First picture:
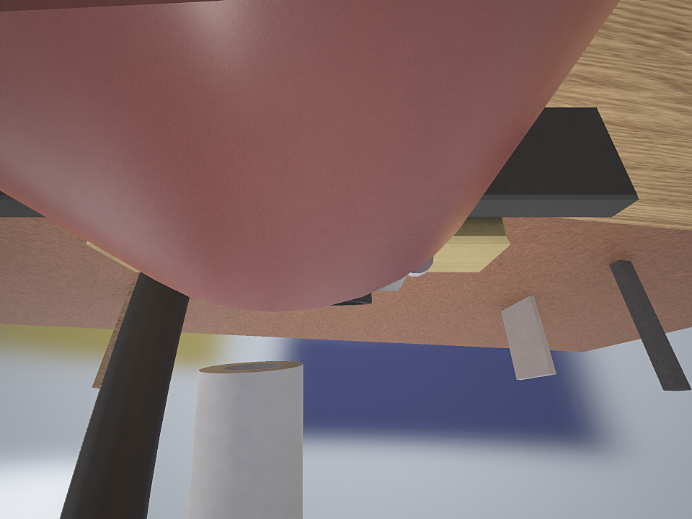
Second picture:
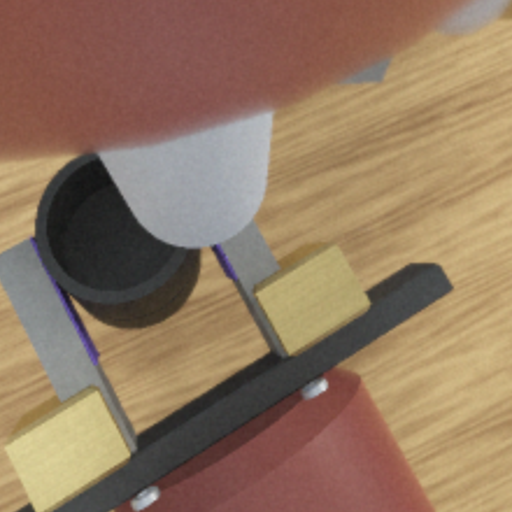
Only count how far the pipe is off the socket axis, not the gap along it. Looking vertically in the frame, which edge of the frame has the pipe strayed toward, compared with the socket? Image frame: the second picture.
The top edge
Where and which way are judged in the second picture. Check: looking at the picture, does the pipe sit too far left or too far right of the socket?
Too far right
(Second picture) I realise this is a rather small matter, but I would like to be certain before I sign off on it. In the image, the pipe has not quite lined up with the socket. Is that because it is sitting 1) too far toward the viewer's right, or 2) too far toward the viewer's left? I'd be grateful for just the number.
1
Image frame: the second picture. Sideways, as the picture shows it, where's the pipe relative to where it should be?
Too far right
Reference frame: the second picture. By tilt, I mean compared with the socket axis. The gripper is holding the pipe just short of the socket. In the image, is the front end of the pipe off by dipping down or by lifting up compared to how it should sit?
up
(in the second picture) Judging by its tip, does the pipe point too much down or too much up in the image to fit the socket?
up
